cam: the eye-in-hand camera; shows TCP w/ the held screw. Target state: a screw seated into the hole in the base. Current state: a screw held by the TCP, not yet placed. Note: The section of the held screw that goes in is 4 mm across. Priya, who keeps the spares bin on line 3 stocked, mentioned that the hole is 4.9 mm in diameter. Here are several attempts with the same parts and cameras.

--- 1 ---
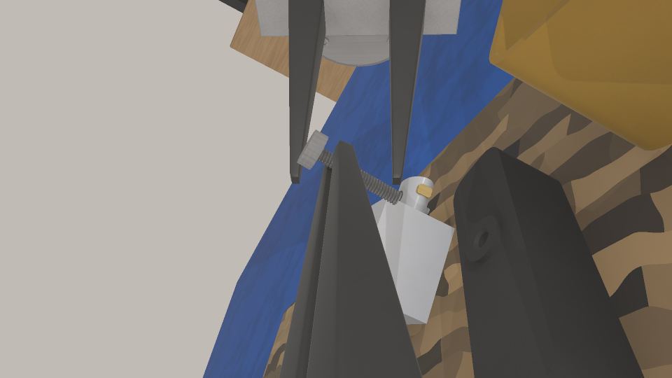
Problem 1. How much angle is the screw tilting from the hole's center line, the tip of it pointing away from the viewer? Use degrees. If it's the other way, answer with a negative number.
-2
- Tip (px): (397, 198)
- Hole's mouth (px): (480, 238)
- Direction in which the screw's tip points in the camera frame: [0.86, 0.49, 0.15]

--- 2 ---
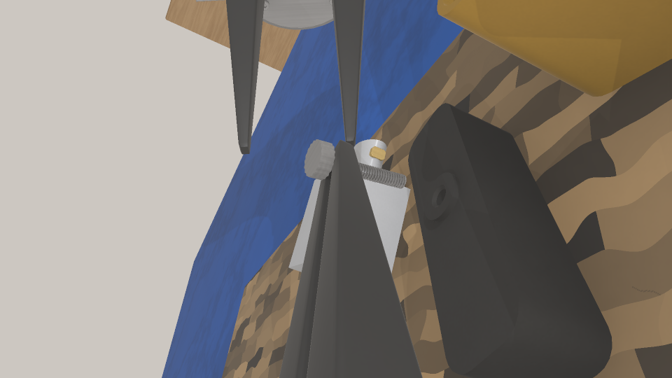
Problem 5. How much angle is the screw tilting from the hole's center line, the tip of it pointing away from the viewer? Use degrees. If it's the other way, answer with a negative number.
+11
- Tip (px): (402, 181)
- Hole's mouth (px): (438, 196)
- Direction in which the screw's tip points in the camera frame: [0.87, 0.21, 0.44]

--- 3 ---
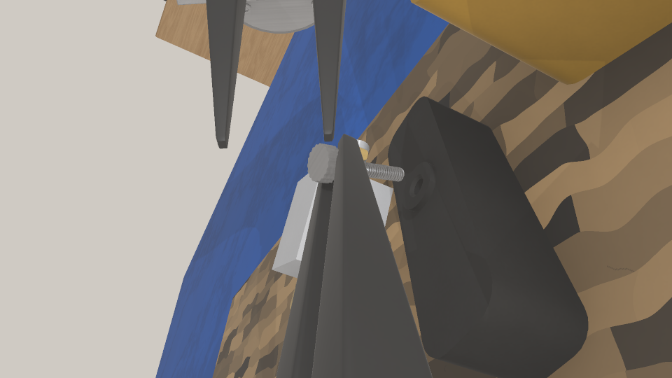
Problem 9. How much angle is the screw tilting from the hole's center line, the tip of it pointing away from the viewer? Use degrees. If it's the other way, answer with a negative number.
+20
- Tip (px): (399, 174)
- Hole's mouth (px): (416, 185)
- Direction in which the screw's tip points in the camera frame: [0.81, 0.09, 0.58]

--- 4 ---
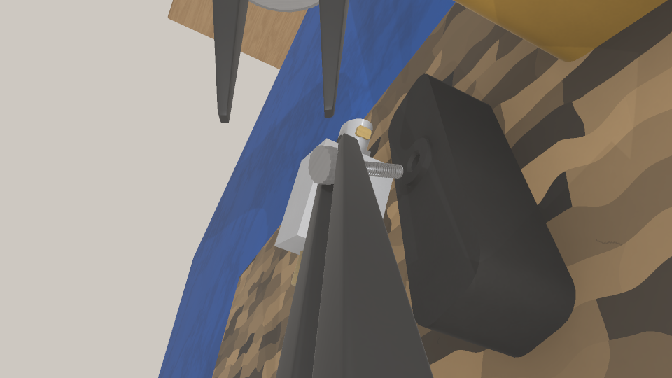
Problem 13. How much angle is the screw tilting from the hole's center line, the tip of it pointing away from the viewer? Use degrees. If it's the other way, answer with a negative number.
+24
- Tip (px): (399, 171)
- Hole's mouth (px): (413, 161)
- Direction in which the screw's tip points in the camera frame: [0.79, 0.04, 0.61]

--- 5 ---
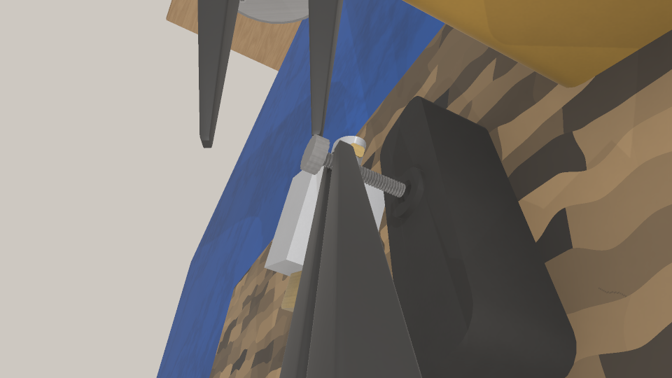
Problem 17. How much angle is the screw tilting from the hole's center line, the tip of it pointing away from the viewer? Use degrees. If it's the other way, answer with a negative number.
0
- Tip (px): (402, 190)
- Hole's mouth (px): (404, 191)
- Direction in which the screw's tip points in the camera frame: [0.89, 0.36, 0.28]

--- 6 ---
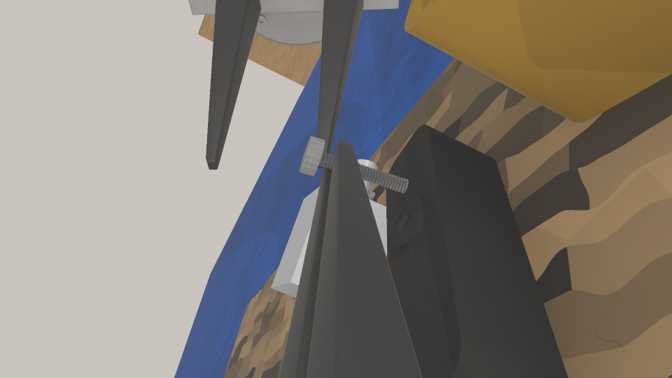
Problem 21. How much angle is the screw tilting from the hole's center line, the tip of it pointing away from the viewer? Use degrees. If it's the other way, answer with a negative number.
-4
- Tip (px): (405, 186)
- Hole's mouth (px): (404, 222)
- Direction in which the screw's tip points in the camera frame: [0.94, 0.30, 0.14]

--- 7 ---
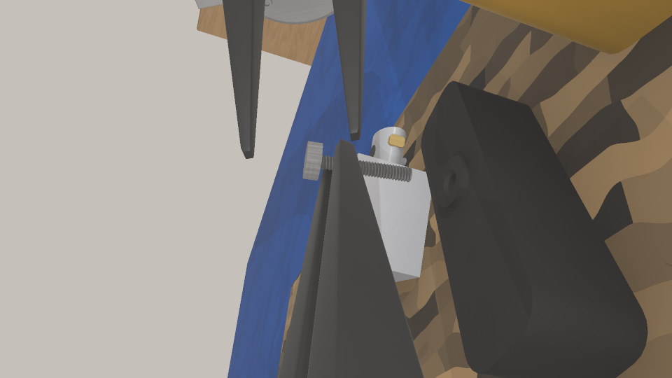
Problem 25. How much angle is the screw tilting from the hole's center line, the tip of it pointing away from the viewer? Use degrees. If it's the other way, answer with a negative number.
-4
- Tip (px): (410, 174)
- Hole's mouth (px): (449, 181)
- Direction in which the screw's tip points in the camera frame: [0.98, 0.14, 0.12]

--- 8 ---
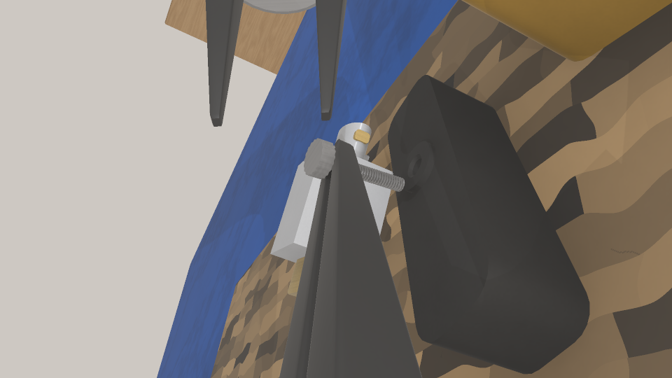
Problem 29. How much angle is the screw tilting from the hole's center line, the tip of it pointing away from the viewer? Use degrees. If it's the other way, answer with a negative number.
+12
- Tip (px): (400, 184)
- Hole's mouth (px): (414, 165)
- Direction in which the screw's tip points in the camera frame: [0.85, 0.25, 0.46]
